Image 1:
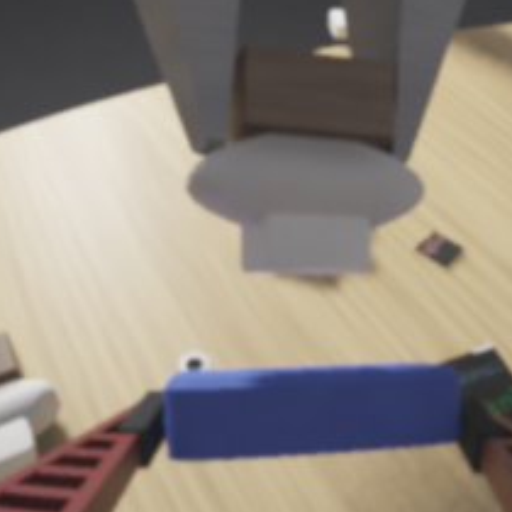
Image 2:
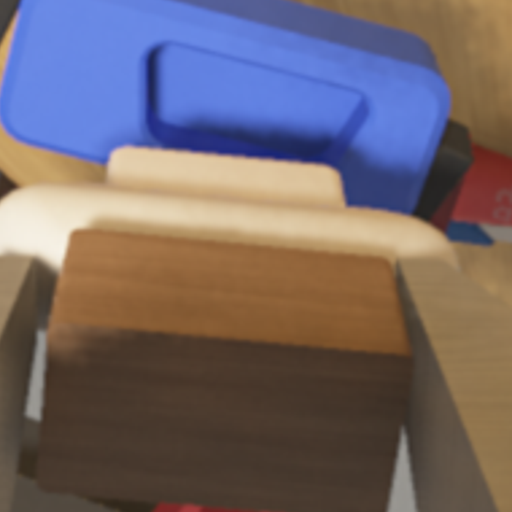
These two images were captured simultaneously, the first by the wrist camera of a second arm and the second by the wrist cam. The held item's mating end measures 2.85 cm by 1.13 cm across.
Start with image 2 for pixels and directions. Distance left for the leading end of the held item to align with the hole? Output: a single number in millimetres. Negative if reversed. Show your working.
Tip at (221, 195), hole at (249, 118)
Gap along the axis ≈ 20.8 mm
Pushed straight in, it lands at (222, 126)
Its miss has a component of 26.5 px left
Scale that way ≈ 7.14 px/mm
Offset = 26.5 / 7.14 = 3.7 mm
Answer: -3.7
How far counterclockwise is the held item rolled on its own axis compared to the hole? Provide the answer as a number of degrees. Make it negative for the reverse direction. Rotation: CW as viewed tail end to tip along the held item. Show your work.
Across its tip, its midline runs from (117, 184) to (325, 204)
Matched to the hole, that would run from (120, 169) to (322, 220)
So it's rolled about 9° counterclockwise
Answer: 9
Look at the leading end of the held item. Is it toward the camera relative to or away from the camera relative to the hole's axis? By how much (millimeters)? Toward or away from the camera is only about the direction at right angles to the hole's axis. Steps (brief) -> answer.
Image 2: tip at (221, 195), hole at (249, 118)
Image 1: tip at (311, 271), hole at (326, 368)
Let g be the gap along the axis, d the offset away from image 2's camera, and s the offset to the right in image 2
s ≈ -3.7 mm
In image 2 it looks 9.4 mm out along the axis: 0.41 g + 0.91 d + 0.02 s = 9.4
In image 1 it looks 20.5 mm out along the axis: 1.0 g - 0.06 d + 0.03 s = 20.5
Solving: g = 20.7 mm, d = 1.1 mm
Answer: Away, 1.1 mm
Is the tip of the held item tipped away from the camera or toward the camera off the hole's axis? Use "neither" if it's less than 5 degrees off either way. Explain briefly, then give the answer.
Tip at (221, 195)
30 mm back along its center line: (221, 329)
If it were straight, that would be at (220, 327)
The difference has a component of 1.9 px away from the camera
At about 8.31 px/mm, that's 1.9 / 8.31 = 0.2 mm
Its tail end leans asin(0.2 / 30) = 0° that way
Answer: neither
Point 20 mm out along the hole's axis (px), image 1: (324, 276)
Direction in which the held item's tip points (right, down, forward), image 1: [0.02, 1.00, 0.01]
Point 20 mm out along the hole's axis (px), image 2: (251, 183)
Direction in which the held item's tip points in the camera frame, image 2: [0.00, -0.33, 0.94]
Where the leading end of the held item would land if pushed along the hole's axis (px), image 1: (314, 369)
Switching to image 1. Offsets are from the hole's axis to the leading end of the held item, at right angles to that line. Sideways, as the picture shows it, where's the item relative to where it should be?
Too far left
